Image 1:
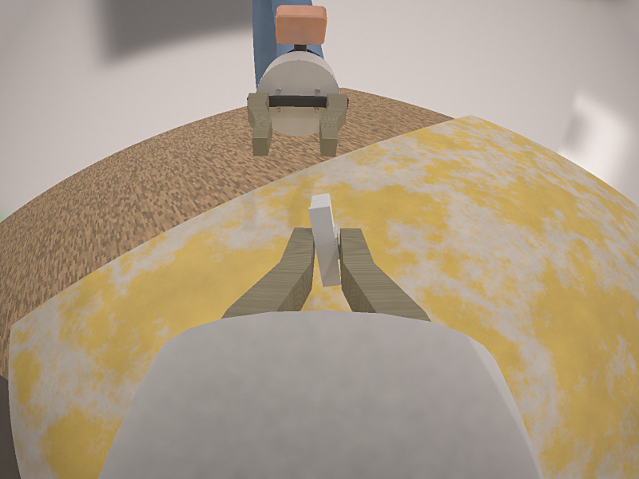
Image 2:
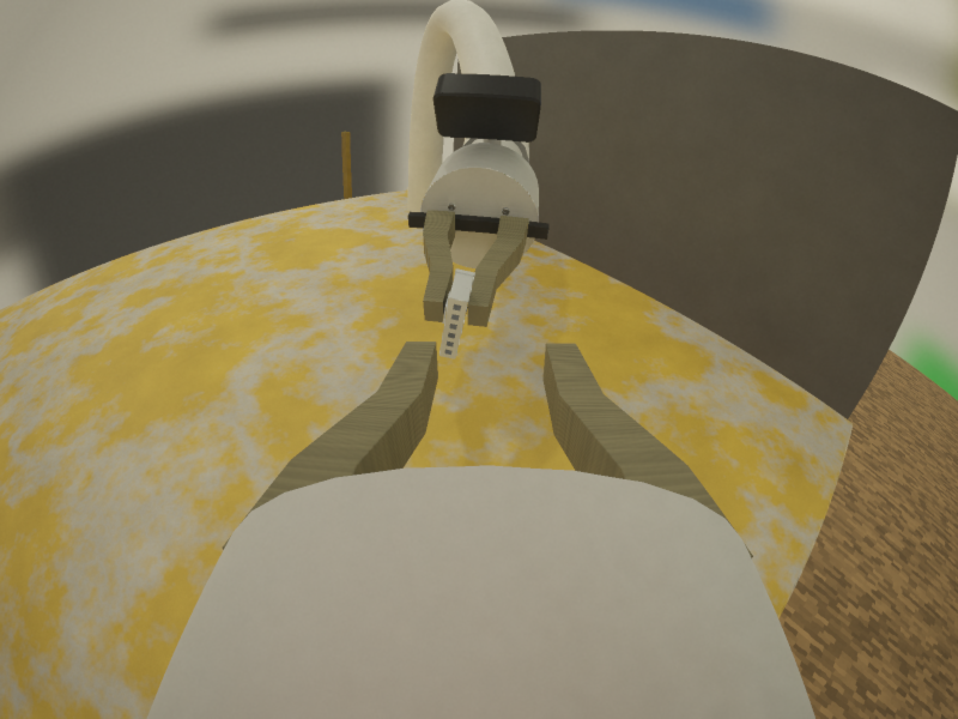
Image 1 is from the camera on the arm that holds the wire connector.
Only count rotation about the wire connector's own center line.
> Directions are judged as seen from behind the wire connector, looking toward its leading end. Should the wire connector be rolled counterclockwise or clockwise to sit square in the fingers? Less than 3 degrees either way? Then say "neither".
Clockwise
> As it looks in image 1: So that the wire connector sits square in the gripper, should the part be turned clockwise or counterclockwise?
Clockwise
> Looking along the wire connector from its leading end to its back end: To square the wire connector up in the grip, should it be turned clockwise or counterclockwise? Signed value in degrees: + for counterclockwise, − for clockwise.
9
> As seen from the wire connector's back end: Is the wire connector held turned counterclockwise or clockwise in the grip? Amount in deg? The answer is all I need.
9 degrees counterclockwise
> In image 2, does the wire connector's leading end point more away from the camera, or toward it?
Toward
